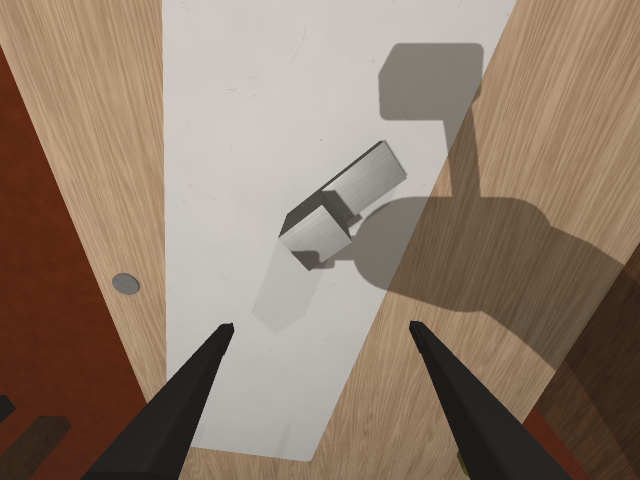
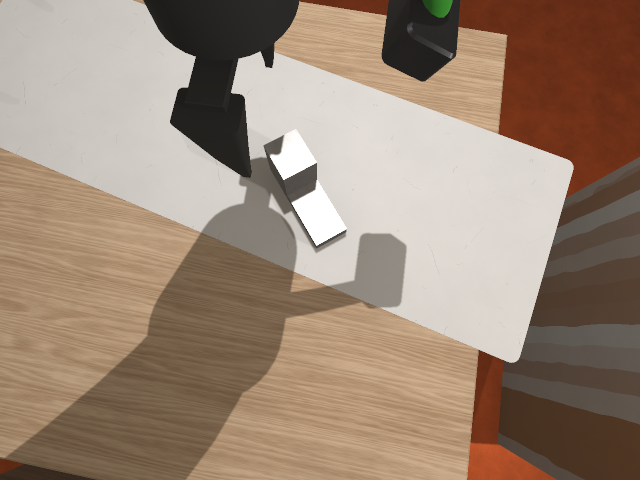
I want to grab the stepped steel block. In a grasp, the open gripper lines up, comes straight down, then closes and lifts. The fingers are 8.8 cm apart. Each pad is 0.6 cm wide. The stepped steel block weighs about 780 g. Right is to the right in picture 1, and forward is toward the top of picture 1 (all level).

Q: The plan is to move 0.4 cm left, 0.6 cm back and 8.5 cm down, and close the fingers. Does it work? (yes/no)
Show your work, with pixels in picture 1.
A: Open fingertips: (262, 256) and (368, 255)
Their height above the table: 3.1 cm
Way in: clear.
The fingers overlap it by 2.2 cm from their tips.
They meet a corner or a slope.
That's too steep for friction to hold.
Answer: no

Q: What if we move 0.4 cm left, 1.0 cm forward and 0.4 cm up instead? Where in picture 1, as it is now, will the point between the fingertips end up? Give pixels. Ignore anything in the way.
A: (312, 316)

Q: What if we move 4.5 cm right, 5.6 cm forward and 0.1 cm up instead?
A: (433, 221)

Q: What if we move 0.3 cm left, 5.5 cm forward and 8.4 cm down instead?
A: (316, 182)

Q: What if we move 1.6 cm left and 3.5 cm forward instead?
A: (284, 265)

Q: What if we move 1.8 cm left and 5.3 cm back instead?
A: (290, 394)

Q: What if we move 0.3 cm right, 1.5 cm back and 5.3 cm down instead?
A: (325, 288)

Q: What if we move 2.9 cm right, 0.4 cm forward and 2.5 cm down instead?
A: (371, 288)
